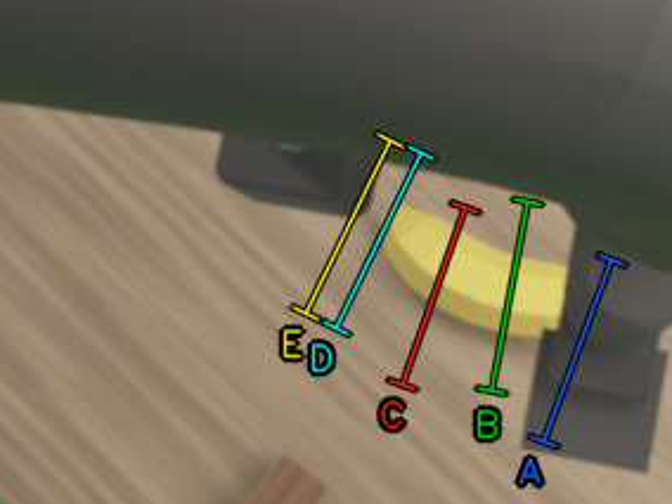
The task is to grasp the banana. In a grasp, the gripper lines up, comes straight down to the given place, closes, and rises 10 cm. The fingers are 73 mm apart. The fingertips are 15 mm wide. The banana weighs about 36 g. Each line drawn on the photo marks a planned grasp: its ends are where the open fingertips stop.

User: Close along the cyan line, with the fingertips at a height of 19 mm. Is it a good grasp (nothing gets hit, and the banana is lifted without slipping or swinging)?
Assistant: No.
